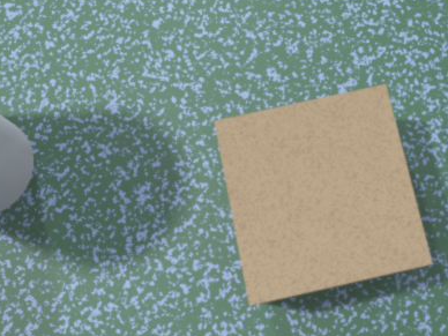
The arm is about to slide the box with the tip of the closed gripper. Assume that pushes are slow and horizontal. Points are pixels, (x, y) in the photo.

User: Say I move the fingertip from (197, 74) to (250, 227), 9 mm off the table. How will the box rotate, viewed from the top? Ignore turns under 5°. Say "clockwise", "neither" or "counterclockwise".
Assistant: counterclockwise
